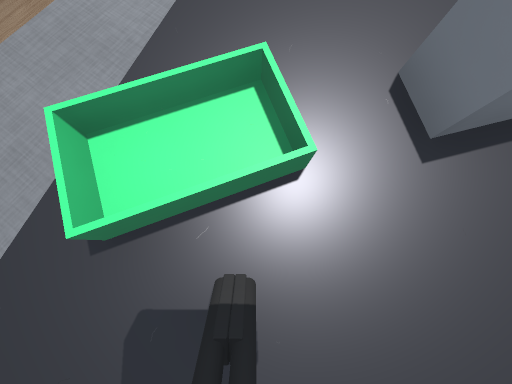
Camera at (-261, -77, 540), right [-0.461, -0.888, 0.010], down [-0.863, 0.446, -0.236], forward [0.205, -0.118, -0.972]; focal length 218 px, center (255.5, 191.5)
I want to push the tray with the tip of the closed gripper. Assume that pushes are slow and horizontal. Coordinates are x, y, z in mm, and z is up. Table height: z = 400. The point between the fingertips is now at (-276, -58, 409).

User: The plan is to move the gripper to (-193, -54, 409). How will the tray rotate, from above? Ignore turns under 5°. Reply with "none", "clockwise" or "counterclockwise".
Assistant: clockwise
